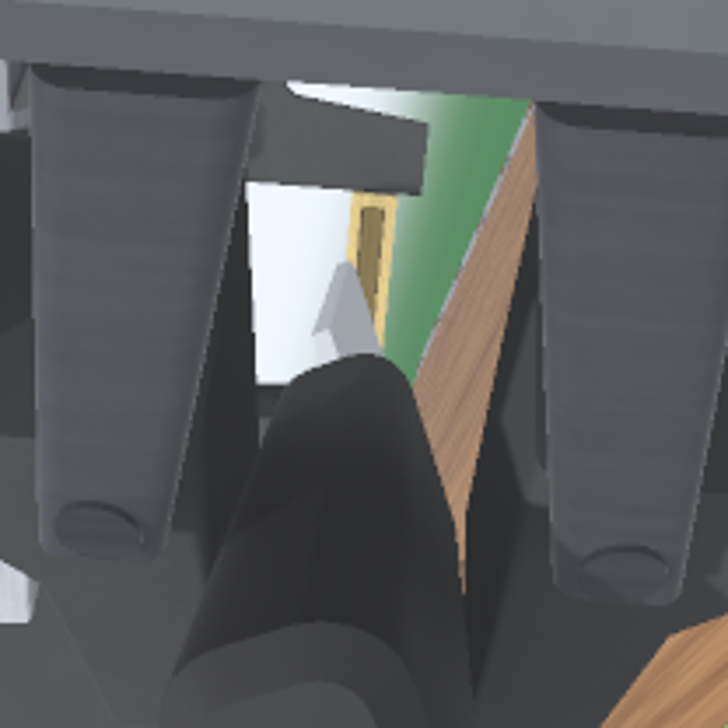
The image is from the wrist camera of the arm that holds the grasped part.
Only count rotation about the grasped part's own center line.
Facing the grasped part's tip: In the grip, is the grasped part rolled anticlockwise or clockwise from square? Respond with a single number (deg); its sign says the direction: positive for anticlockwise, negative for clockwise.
-23
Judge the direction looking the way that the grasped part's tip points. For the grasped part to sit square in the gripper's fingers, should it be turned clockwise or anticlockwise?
clockwise
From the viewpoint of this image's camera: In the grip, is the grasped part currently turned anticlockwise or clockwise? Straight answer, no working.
anticlockwise
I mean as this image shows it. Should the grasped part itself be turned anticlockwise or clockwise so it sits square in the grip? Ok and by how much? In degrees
clockwise, 23 degrees
